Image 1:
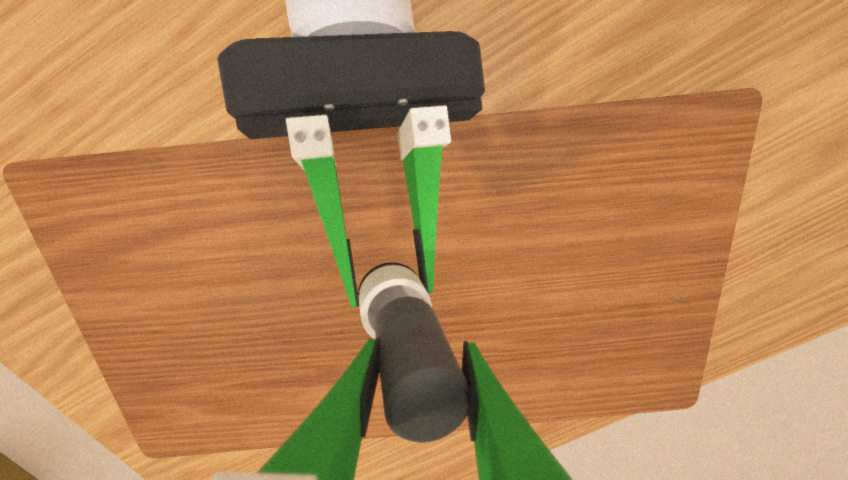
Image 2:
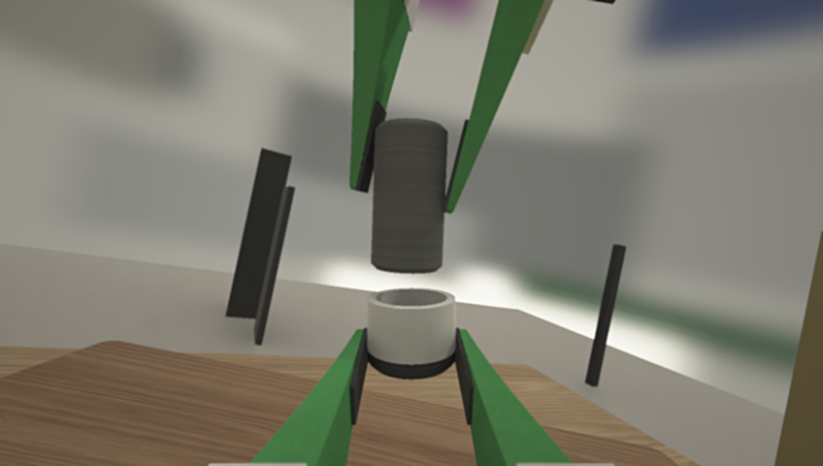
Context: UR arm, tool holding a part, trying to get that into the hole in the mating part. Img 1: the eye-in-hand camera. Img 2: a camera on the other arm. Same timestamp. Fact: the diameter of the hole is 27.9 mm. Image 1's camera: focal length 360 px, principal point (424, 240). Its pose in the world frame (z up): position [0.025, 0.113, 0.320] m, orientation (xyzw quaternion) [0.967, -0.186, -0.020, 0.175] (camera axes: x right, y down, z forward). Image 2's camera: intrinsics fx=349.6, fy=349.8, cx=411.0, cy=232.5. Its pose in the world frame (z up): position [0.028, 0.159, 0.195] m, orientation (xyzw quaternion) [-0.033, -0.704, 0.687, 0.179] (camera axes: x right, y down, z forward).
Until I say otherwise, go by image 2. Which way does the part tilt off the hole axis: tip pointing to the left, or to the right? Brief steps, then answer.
Tip at (406, 268)
50 mm back along its center line: (411, 138)
If it were straight, that would be at (406, 137)
The difference has a component of 5.1 px to the right
At about 2.64 px/mm, that's 5.1 / 2.64 = 1.9 mm
Its back end leans asin(1.9 / 50) = 2° that way, so its tip points to the left
So: left
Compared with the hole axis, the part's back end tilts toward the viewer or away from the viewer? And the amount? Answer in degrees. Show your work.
Tip at (406, 268)
50 mm back along its center line: (411, 138)
If it were straight, that would be at (406, 137)
The difference has a component of 0.4 px away from the viewer
At about 0.57 px/mm, that's 0.4 / 0.57 = 0.7 mm
Its back end leans asin(0.7 / 50) = 1° that way, so its tip points toward the viewer
So: away, 1°
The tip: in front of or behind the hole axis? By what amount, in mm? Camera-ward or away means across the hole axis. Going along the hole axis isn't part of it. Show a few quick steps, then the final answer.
Image 2: tip at (406, 268), hole at (411, 296)
Image 1: tip at (405, 322), hole at (397, 312)
Let g be the gap along the axis, d the offset away from image 2's camera, and s the offset to the right in image 2
s ≈ -2.0 mm
In image 2 it looks 10.6 mm out along the axis: 0.97 g + 0.24 d = 10.6
In image 1 it looks 5.6 mm out along the axis: 0.47 g + 0.87 d - 0.16 s = 5.6
Solving: g = 10.9 mm, d = 0.2 mm
So: behind, 0.2 mm
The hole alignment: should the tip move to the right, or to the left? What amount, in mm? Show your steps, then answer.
Tip at (406, 268), hole at (411, 296)
Gap along the axis ≈ 10.9 mm
Pushed straight in, it lands at (406, 296)
Its miss has a component of 5.1 px to the left
Scale that way ≈ 2.58 px/mm
Offset = 5.1 / 2.58 = 2.0 mm
So: right, 2.0 mm
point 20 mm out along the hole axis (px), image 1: (404, 333)
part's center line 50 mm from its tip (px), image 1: (427, 401)
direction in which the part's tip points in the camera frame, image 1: [-0.19, -0.28, 0.94]
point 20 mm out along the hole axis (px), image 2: (411, 245)
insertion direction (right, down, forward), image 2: [0.00, 1.00, 0.06]
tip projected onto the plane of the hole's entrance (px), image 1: (401, 311)
